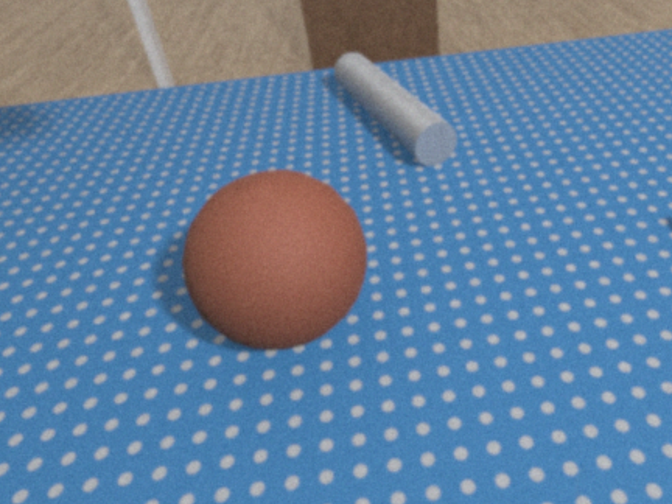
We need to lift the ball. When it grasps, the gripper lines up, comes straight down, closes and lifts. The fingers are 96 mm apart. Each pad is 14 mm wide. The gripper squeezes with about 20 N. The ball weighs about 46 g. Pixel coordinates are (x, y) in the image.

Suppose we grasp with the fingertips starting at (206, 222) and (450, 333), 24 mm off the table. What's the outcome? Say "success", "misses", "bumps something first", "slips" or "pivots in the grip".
success
